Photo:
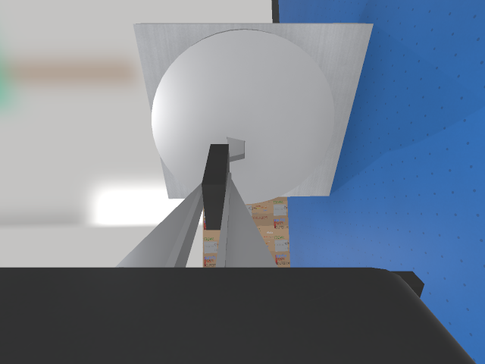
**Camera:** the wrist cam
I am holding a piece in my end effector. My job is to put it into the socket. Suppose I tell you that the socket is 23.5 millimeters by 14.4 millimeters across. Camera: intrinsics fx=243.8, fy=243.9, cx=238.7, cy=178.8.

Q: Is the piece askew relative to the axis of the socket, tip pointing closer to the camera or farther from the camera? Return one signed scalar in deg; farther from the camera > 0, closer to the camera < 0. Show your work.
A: Tip at (221, 159)
50 mm back along its center line: (216, 197)
If it were straight, that would be at (219, 197)
The difference has a component of 0.1 px farther from the camera
At about 1.26 px/mm, that's 0.1 / 1.26 = 0.1 mm
Its rear end leans asin(0.1 / 50) = 0° that way
Final answer: 0
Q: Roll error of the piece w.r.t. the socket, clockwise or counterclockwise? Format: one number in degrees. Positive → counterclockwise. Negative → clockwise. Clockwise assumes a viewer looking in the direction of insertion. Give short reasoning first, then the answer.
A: Across its tip, its midline runs from (213, 159) to (229, 159)
Matched to the socket, that would run from (213, 159) to (229, 159)
So it's rolled about 0°
Final answer: 0
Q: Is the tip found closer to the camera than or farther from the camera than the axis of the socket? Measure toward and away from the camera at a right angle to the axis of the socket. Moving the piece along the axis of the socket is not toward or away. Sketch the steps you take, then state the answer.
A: Tip at (221, 159), socket at (236, 150)
Gap along the axis ≈ 9.6 mm
Pushed straight in, it lands at (221, 153)
Its miss has a component of 3.7 px farther from the camera
Scale that way ≈ 1.08 px/mm
Offset = 3.7 / 1.08 = 3.4 mm
Final answer: Farther
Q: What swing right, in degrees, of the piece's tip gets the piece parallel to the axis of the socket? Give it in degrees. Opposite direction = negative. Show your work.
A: Tip at (221, 159)
50 mm back along its center line: (216, 197)
If it were straight, that would be at (219, 197)
The difference has a component of 2.5 px left
At about 1.59 px/mm, that's 2.5 / 1.59 = 1.6 mm
Its rear end leans asin(1.6 / 50) = 2° that way, so its tip points right
Final answer: -2
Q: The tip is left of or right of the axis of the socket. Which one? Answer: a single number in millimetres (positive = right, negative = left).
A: -11.9
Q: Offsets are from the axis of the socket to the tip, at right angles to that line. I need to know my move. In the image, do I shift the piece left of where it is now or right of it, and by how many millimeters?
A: Right of it, 11.9 mm
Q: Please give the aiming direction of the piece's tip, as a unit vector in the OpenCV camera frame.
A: [0.00, -0.56, 0.83]
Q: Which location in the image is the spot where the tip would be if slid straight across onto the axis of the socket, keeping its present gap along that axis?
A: (236, 155)
